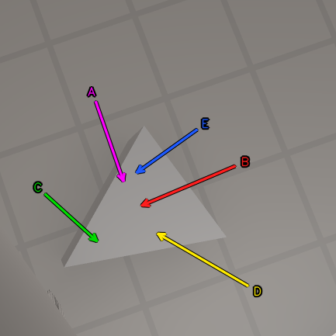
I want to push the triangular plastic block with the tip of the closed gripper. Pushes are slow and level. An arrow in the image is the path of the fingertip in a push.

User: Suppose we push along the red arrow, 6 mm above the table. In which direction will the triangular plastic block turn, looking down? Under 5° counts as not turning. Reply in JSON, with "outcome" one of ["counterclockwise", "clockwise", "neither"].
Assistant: {"outcome": "neither"}
